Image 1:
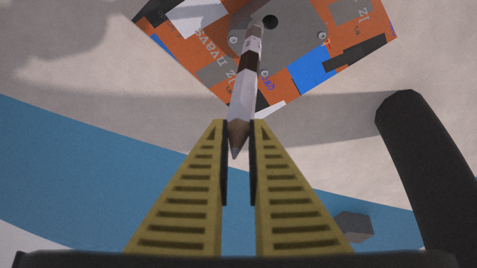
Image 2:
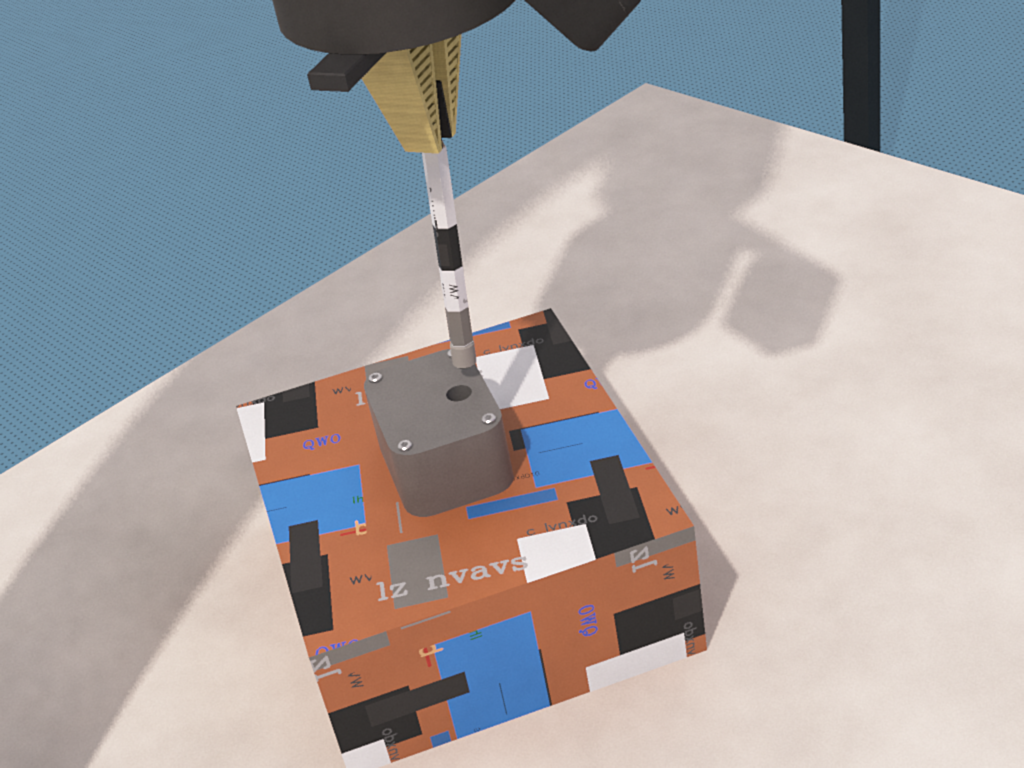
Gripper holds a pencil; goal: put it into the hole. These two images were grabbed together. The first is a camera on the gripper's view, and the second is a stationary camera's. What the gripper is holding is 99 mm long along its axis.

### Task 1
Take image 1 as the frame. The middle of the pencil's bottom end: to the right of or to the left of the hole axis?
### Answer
Left

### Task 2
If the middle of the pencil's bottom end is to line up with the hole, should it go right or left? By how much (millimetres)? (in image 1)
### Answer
8.6 mm right

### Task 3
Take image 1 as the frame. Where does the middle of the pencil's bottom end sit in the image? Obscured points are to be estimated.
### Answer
(256, 26)

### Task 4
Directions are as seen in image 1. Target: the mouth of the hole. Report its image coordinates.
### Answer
(270, 22)

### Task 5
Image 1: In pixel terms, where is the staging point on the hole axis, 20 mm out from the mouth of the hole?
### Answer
(274, 34)

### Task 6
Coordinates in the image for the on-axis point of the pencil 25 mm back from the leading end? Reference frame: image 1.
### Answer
(253, 43)

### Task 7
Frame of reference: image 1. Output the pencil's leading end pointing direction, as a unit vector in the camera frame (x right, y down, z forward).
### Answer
[0.11, -0.70, 0.71]

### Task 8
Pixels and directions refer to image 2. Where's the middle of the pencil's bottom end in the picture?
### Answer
(464, 364)

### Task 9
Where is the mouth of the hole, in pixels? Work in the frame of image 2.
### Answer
(458, 393)

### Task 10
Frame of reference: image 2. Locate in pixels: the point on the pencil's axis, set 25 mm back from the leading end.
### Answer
(456, 305)

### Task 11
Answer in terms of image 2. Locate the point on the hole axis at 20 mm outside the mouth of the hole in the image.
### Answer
(449, 349)

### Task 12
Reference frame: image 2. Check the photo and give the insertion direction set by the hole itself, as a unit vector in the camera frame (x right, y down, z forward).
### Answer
[0.15, 0.79, 0.60]

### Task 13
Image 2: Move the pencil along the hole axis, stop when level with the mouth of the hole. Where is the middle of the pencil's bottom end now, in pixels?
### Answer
(468, 378)

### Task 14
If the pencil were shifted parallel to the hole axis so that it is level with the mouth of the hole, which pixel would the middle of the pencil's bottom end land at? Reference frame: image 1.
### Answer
(255, 22)
